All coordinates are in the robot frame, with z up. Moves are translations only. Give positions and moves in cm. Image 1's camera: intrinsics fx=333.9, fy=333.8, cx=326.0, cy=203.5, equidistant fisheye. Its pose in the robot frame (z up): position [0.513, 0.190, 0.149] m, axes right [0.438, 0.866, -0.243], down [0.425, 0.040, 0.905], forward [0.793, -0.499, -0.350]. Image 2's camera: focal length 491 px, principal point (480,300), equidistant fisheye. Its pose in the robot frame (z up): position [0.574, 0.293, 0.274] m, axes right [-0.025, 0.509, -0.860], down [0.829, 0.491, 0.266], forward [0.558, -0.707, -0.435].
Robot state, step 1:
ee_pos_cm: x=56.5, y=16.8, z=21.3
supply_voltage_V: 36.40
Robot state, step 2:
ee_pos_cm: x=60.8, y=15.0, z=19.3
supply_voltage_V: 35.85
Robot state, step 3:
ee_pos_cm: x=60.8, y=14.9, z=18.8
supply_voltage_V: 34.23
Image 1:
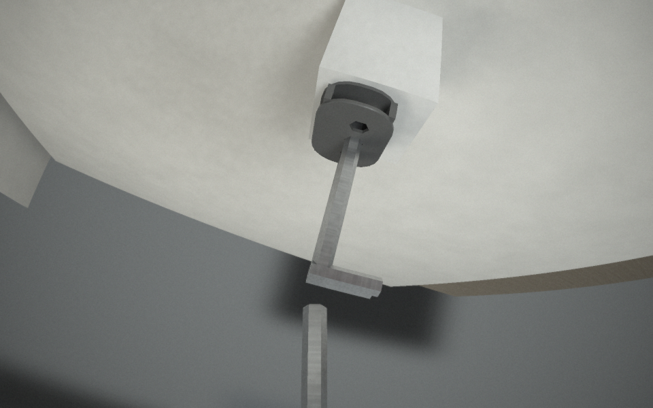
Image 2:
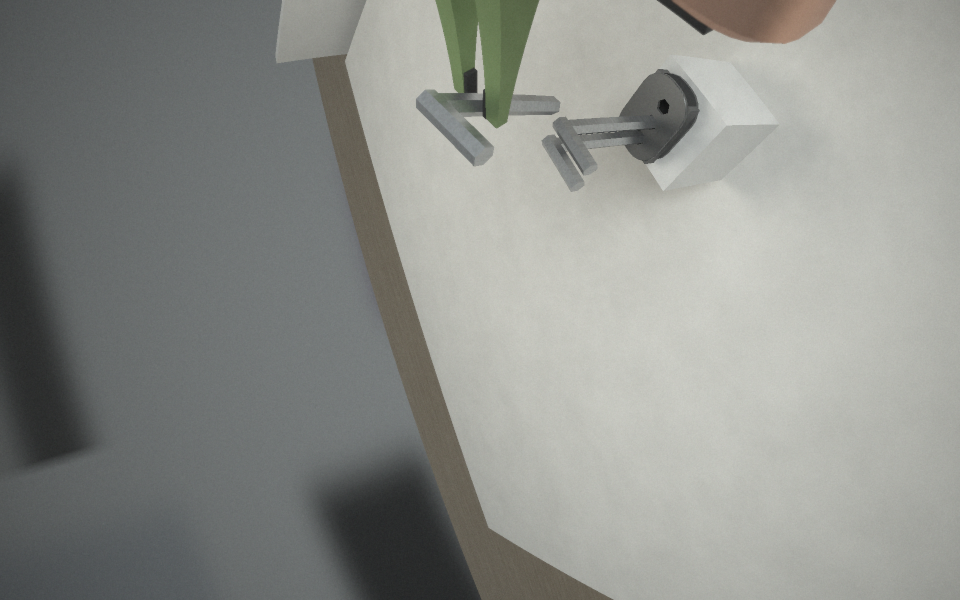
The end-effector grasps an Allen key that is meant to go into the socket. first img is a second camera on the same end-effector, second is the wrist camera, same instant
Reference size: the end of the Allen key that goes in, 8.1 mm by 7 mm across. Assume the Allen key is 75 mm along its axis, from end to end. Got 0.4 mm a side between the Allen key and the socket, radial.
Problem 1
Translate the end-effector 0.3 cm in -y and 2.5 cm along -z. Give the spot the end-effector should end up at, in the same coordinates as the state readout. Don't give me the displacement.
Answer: x=60.8, y=14.6, z=16.3
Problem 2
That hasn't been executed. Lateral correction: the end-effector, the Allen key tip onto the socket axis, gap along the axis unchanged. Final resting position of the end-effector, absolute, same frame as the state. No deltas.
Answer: x=61.1, y=14.7, z=18.8
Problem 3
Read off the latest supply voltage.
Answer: 34.23 V
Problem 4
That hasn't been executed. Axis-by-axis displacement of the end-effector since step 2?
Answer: x=0.0, y=-0.1, z=-0.5
